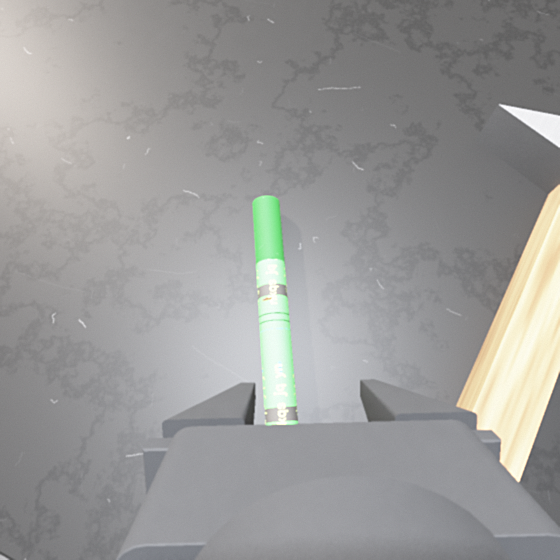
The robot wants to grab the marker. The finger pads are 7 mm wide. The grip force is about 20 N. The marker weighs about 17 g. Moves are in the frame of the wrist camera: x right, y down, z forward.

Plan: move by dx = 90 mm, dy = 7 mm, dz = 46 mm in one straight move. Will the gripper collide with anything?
Yes.

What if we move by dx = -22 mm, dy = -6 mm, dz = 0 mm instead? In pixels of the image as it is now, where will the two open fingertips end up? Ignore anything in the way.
[199, 375] and [303, 373]

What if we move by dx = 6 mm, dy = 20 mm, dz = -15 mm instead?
[268, 457] and [384, 454]
